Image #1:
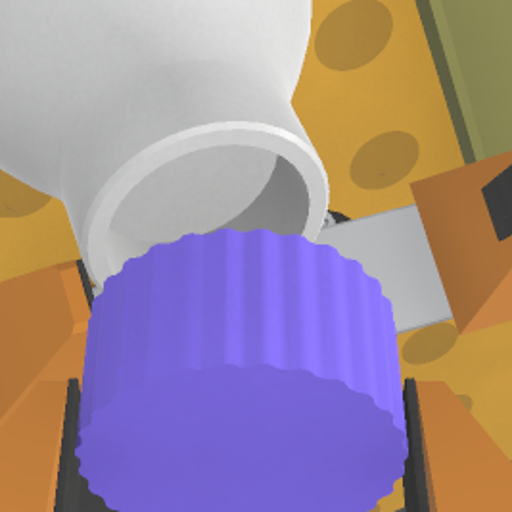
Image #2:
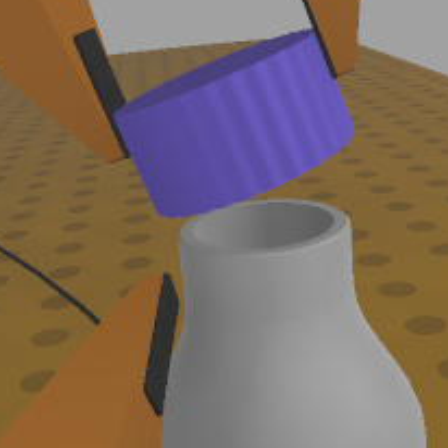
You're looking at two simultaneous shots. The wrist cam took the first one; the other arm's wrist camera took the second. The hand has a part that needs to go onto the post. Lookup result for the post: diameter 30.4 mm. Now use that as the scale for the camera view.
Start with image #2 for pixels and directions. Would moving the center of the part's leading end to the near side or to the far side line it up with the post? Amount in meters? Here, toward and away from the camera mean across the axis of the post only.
0.006 m to the far side
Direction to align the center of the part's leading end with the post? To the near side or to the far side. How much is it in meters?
0.006 m to the far side
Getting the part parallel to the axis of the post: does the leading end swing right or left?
Left
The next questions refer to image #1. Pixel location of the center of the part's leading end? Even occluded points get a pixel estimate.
(241, 333)
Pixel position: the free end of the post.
(209, 229)
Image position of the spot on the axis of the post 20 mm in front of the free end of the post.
(263, 355)
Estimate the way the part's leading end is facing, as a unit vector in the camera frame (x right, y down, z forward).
[0.00, -0.78, 0.62]
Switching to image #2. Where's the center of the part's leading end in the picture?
(254, 167)
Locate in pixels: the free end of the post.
(263, 223)
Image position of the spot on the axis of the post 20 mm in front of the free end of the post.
(254, 111)
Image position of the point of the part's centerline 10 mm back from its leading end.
(231, 111)
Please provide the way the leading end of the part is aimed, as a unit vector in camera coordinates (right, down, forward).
[0.34, 0.87, 0.36]
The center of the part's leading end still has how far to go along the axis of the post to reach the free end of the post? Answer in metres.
0.012 m
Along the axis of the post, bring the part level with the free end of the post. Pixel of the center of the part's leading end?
(260, 235)
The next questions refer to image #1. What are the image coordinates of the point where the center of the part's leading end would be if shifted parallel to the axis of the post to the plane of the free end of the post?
(212, 263)
